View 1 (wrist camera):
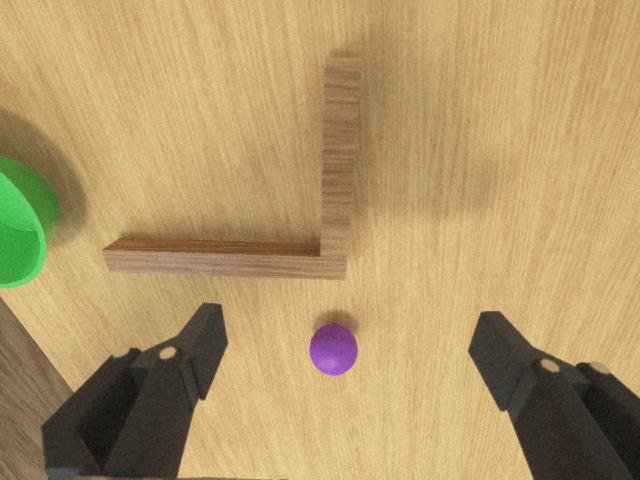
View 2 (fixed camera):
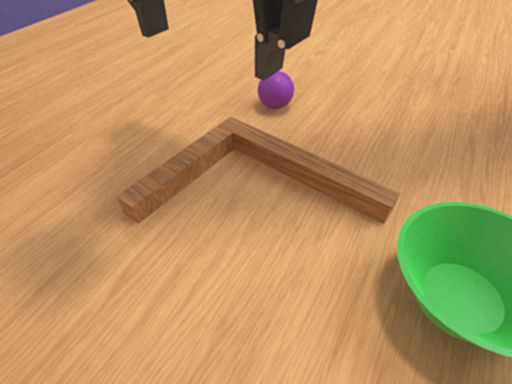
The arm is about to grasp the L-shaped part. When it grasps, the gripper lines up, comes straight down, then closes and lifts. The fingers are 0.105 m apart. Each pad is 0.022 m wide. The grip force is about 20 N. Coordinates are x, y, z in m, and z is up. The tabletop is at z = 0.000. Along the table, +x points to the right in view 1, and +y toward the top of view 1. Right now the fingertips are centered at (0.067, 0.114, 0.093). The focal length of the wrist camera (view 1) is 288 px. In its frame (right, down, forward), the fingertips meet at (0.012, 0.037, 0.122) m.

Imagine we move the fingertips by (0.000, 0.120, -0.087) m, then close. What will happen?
The fingers miss it, and close on air.

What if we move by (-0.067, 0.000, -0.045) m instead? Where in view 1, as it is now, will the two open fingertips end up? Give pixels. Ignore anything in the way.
(135, 265) and (318, 270)

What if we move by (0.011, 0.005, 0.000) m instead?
(248, 315) and (502, 323)

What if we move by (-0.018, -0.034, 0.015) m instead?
(184, 406) and (427, 415)

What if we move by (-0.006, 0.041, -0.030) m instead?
(220, 207) and (452, 212)

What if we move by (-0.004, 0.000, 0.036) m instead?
(177, 403) and (513, 416)

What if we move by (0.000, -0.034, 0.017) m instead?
(224, 412) and (472, 421)

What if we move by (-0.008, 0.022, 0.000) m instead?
(197, 280) and (465, 287)

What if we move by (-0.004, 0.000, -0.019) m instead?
(230, 295) and (447, 301)
